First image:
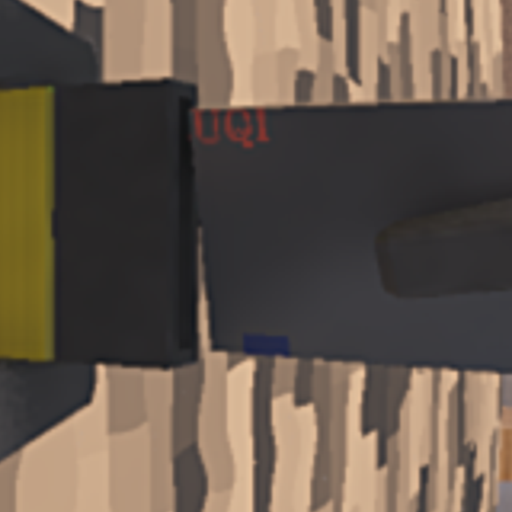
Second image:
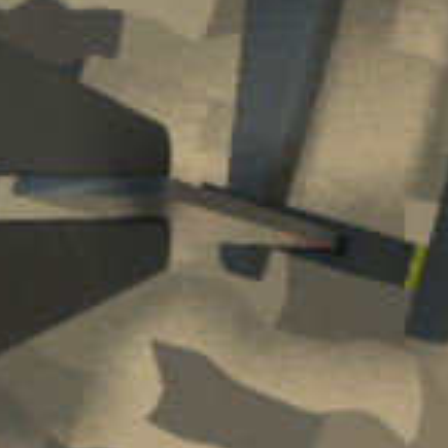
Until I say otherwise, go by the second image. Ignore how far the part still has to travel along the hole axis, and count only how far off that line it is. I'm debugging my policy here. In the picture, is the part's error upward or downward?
Downward
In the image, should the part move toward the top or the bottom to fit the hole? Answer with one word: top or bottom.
top
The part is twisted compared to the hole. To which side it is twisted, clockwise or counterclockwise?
Counterclockwise
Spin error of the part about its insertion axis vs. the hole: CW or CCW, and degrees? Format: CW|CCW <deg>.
CCW 12
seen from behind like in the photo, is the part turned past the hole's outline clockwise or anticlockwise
anticlockwise
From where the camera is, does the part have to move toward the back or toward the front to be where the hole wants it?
front
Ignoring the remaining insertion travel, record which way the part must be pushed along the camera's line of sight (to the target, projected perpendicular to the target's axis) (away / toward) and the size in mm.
Toward, 0.8 mm
